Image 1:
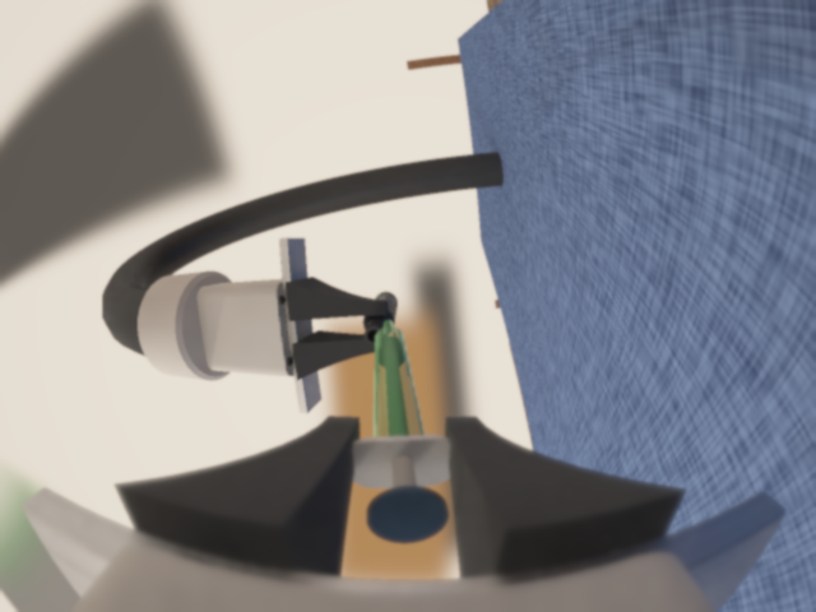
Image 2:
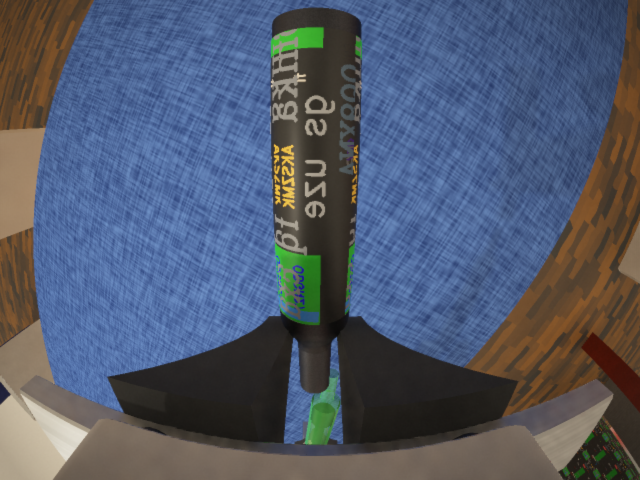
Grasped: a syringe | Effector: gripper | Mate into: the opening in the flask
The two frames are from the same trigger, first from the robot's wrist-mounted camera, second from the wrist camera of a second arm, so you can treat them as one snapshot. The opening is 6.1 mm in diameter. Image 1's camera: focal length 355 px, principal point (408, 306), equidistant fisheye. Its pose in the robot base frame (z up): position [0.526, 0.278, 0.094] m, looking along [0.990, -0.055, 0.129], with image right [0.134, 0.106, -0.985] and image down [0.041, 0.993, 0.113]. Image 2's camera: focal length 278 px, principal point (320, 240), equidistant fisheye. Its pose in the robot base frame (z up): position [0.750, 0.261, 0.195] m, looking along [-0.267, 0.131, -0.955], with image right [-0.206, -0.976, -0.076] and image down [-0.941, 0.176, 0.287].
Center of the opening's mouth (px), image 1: (373, 336)
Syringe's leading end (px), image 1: (388, 324)
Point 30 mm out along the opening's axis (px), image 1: (366, 355)
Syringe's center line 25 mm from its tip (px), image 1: (390, 344)
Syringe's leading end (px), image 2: (332, 373)
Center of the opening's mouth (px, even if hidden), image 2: (314, 382)
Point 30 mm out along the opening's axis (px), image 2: (314, 426)
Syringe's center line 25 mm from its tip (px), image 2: (324, 406)
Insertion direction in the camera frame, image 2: [0.01, -0.92, -0.39]
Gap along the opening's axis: 4.5 mm
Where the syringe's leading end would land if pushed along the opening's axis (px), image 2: (333, 364)
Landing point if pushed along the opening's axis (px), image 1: (389, 322)
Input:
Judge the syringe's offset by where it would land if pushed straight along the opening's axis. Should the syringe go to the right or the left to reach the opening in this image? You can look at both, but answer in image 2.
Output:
The left
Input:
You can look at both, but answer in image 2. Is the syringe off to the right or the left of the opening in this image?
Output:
The right
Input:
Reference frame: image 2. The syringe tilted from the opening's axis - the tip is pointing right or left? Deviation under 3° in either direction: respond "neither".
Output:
Right
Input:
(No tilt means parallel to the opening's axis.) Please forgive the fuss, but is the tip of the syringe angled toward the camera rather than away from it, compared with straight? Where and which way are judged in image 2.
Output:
Yes
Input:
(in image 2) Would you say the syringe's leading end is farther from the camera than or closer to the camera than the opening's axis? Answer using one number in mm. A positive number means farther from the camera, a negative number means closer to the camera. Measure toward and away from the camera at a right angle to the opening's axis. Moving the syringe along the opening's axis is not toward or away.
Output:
+7.9
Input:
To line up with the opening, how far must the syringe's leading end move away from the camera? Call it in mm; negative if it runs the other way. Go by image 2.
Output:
-7.9
